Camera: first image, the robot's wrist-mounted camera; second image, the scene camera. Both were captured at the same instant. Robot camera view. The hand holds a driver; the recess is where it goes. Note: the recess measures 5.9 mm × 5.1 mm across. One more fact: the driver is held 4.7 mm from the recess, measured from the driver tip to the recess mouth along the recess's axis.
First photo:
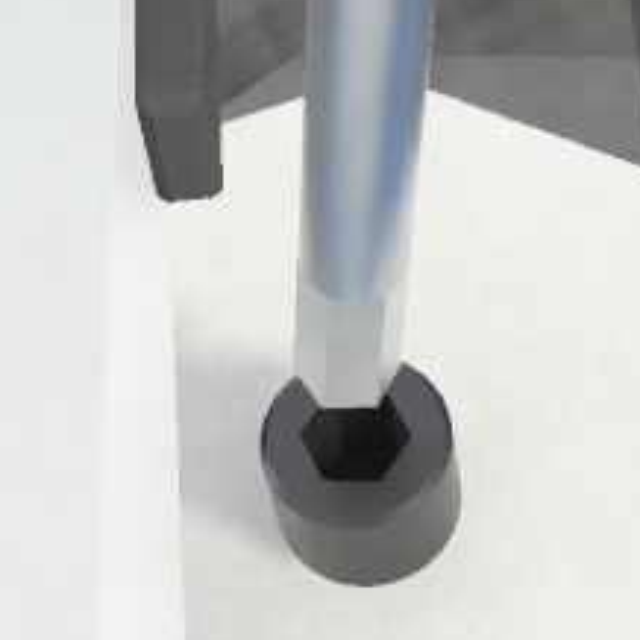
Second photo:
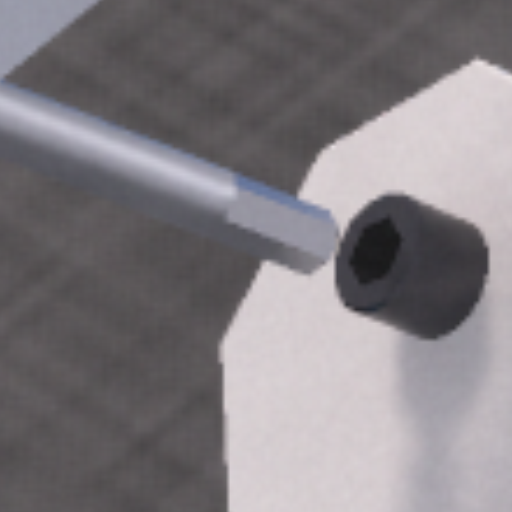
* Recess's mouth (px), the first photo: (355, 435)
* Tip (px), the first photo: (346, 370)
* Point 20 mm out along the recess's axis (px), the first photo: (312, 235)
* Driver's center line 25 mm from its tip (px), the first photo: (367, 54)
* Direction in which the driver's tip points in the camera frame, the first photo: [-0.05, 0.67, 0.74]
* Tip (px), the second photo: (322, 244)
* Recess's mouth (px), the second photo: (375, 251)
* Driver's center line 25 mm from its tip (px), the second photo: (47, 137)
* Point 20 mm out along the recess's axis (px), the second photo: (184, 170)
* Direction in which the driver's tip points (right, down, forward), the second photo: [0.69, 0.38, 0.61]
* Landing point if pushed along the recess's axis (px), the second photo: (366, 263)
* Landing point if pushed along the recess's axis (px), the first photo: (355, 413)
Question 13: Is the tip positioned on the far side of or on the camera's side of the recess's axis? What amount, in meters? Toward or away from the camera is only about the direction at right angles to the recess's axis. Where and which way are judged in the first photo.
Far side, 0.0012 m
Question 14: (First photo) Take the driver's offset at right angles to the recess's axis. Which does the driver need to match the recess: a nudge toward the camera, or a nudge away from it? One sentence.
It needs a nudge toward the camera.
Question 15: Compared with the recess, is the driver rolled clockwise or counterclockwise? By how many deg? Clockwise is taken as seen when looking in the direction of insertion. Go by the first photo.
Counterclockwise, 9°
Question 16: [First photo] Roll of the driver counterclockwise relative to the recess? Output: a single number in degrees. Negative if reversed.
9
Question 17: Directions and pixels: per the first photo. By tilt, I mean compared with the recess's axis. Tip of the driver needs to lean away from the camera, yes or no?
Yes
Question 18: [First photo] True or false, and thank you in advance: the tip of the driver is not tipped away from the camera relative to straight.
True
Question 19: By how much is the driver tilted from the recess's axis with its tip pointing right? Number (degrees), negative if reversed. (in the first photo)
-8
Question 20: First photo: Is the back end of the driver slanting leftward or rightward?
It slants rightward.
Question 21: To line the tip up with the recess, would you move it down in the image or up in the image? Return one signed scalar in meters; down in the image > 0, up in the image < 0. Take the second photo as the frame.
-0.0011
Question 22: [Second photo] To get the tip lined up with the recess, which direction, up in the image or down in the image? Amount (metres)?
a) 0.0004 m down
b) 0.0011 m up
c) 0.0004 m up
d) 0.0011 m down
b
